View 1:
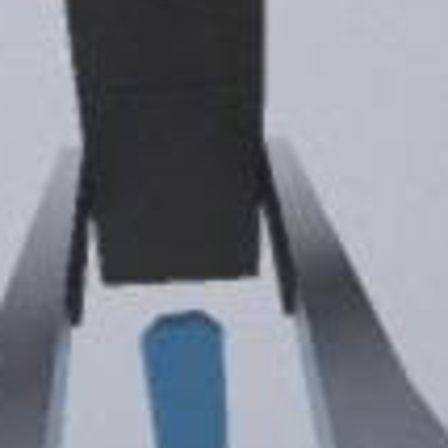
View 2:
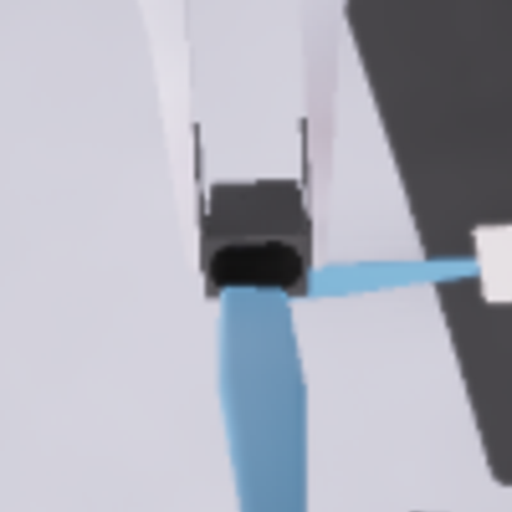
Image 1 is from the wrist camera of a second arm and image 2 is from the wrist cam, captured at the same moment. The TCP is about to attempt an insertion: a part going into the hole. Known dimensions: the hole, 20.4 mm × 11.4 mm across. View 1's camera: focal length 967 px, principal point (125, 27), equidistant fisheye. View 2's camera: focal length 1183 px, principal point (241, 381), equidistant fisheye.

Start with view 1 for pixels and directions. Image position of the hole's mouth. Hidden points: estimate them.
(178, 247)

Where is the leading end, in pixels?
(179, 318)

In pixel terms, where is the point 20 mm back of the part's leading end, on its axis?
(186, 392)

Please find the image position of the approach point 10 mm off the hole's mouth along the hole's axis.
(181, 290)

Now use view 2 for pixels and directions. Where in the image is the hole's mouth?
(256, 267)

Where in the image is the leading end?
(253, 295)

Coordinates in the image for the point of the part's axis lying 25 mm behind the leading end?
(256, 329)

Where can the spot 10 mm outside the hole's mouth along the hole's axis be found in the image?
(255, 281)

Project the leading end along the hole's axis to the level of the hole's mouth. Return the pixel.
(254, 269)

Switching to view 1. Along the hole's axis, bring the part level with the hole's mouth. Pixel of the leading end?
(175, 245)

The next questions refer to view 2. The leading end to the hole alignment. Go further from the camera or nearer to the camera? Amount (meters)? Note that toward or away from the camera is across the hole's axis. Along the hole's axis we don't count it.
0.000 m

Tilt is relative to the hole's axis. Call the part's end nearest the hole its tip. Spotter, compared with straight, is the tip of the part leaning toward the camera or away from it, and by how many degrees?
Away from the camera, 3°

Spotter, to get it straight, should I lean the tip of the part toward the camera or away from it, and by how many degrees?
Toward the camera, 3°

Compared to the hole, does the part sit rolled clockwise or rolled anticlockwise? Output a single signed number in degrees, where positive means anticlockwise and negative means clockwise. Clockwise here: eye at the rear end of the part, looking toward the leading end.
-7

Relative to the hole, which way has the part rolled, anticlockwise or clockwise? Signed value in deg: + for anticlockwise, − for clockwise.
-7

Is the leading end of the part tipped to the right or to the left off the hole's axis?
Left

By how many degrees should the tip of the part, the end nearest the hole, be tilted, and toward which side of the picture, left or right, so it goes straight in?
2° to the right
